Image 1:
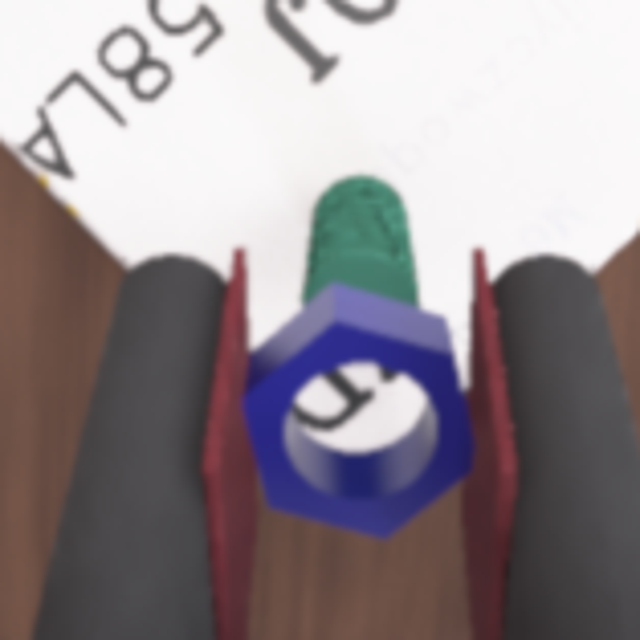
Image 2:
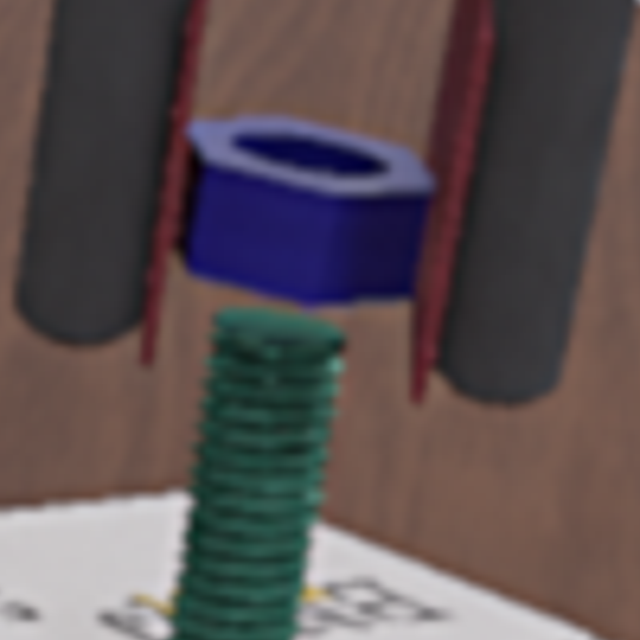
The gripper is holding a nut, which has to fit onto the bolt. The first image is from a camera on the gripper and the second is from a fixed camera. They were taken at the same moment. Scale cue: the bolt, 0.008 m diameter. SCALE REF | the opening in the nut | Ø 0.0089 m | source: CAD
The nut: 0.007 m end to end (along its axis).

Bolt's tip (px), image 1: (360, 307)
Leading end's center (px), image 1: (357, 387)
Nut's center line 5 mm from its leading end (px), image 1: (359, 420)
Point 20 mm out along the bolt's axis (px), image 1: (360, 420)
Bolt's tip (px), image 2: (279, 323)
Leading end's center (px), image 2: (286, 272)
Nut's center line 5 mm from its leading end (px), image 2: (303, 185)
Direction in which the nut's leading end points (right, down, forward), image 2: [-0.14, 0.94, 0.31]
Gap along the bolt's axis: 3.8 mm
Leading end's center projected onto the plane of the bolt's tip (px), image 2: (276, 340)
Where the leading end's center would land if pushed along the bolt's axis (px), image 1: (357, 367)

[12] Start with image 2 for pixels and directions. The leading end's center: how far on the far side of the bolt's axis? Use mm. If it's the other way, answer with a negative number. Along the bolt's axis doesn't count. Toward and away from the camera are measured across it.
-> -4.1

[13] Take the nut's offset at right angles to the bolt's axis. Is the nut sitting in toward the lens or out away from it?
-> in

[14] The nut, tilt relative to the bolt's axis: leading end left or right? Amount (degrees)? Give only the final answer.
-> 2 degrees left

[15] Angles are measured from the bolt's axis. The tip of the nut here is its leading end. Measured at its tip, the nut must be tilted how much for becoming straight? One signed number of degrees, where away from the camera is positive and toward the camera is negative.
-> -3°

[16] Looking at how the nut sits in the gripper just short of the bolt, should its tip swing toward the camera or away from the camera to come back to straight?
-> Its tip should swing 3° toward the camera.
